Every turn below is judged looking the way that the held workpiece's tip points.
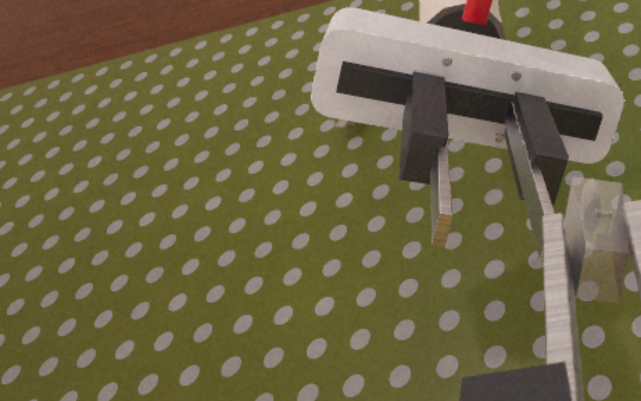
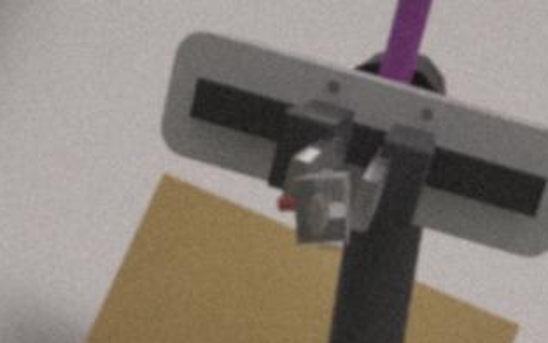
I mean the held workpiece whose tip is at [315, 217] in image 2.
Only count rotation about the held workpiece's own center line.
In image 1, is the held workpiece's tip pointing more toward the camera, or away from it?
Away
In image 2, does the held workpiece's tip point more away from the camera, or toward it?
Toward
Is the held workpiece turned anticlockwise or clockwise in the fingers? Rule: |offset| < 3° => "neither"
Clockwise
